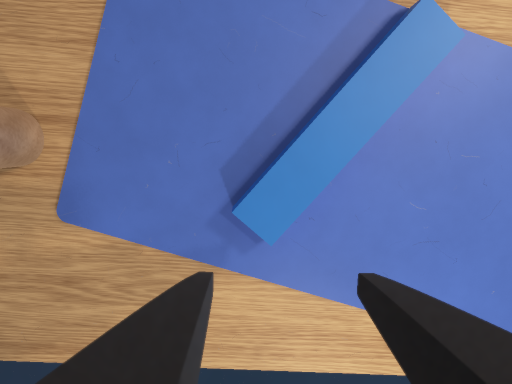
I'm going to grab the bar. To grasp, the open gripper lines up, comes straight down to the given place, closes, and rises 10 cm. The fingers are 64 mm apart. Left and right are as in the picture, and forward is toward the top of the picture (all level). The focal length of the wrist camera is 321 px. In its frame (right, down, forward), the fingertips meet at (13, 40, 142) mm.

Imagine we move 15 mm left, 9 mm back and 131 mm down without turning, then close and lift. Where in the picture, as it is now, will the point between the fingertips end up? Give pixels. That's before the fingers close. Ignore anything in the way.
(248, 226)

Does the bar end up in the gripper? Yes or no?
No

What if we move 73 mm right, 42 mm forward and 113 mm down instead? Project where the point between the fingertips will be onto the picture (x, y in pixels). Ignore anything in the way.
(361, 168)

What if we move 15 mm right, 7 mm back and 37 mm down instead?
(303, 266)
